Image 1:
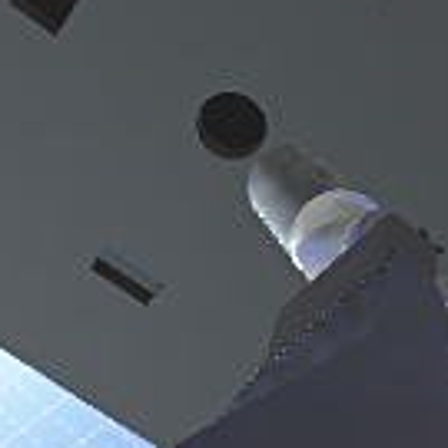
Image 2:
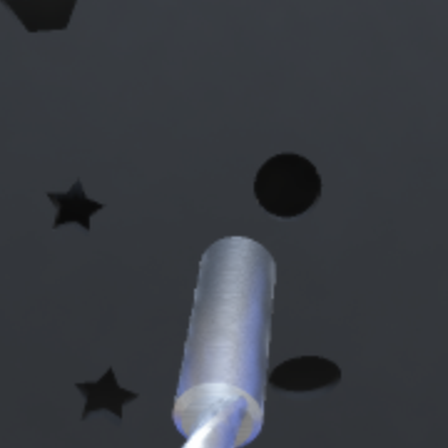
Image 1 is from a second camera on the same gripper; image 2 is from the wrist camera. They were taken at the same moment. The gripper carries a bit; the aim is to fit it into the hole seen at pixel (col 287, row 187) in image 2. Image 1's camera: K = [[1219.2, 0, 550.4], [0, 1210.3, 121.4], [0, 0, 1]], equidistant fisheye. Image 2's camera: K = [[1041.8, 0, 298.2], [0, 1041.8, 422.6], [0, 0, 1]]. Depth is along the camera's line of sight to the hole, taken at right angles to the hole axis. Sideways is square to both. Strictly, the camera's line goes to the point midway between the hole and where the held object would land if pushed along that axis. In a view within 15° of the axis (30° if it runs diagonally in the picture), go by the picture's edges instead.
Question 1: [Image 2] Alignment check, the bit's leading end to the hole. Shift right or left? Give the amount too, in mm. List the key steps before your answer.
Leading end at (238, 265), hole at (287, 187)
Gap along the axis ≈ 26.7 mm
Pushed straight in, it lands at (236, 237)
Its miss has a component of 51.7 px left
Scale that way ≈ 5.18 px/mm
Offset = 51.7 / 5.18 = 10.0 mm
Answer: Right, 10.0 mm
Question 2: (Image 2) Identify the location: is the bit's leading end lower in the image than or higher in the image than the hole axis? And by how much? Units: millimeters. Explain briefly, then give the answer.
Leading end at (238, 265), hole at (287, 187)
Gap along the axis ≈ 26.7 mm
Pushed straight in, it lands at (236, 237)
Its miss has a component of 48.8 px down in the image
Scale that way ≈ 5.22 px/mm
Offset = 48.8 / 5.22 = 9.3 mm
Answer: Lower, 9.3 mm
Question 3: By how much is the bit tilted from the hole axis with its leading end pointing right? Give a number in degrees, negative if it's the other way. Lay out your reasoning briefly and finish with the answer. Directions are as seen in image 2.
Leading end at (238, 265)
30 mm back along its center line: (223, 375)
If it were straight, that would be at (241, 307)
The difference has a component of 19.2 px left
At about 6.86 px/mm, that's 19.2 / 6.86 = 2.8 mm
Its back end leans asin(2.8 / 30) = 5° that way, so its leading end points right
Answer: 5
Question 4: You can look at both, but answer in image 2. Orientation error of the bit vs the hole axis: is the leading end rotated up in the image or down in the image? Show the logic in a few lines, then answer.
Leading end at (238, 265)
30 mm back along its center line: (223, 375)
If it were straight, that would be at (241, 307)
The difference has a component of 71.5 px down in the image
At about 6.61 px/mm, that's 71.5 / 6.61 = 10.8 mm
Its back end leans asin(10.8 / 30) = 21° that way, so its leading end points up in the image
Answer: Up
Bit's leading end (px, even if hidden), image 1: (286, 184)
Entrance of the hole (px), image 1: (231, 126)
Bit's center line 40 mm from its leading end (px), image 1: (340, 239)
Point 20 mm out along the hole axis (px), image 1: (210, 168)
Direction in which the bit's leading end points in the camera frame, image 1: [-0.38, -0.13, 0.92]
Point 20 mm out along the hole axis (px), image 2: (294, 203)
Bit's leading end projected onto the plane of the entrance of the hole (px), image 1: (306, 125)
